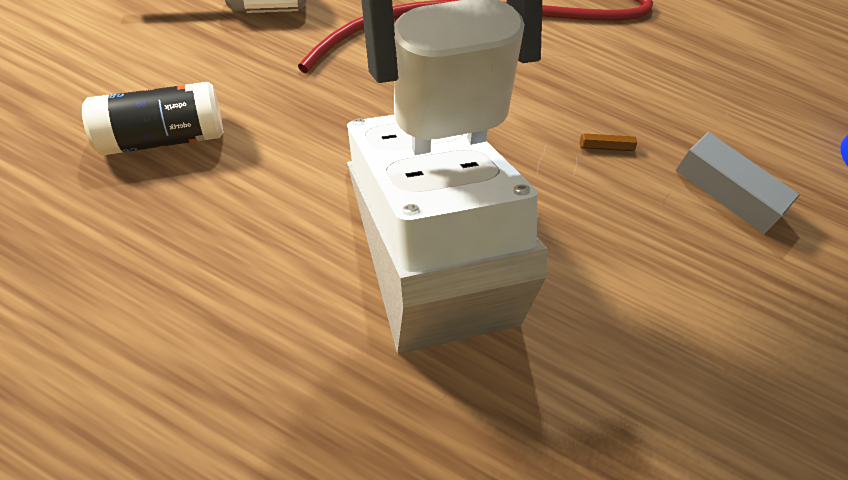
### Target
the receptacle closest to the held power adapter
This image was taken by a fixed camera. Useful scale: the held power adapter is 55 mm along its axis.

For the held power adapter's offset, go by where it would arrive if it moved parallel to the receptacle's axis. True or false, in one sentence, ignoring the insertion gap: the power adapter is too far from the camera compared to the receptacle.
True, it is too far from the camera.
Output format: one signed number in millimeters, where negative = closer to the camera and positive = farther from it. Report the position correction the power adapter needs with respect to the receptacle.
-3.3
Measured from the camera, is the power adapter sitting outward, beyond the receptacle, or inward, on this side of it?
Outward
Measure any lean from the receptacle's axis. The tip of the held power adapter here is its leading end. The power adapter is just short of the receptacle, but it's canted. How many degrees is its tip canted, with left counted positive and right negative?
+5°
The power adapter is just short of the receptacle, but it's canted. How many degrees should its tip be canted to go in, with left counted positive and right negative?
-5°
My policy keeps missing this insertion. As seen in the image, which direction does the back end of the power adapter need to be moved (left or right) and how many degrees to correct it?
Left, 5 degrees
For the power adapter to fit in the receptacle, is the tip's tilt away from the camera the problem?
Yes
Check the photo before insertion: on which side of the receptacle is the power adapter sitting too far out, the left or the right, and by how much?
The right, 3.0 mm
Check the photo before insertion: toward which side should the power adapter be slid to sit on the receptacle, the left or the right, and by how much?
The left, 3.0 mm
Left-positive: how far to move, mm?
3.0 mm
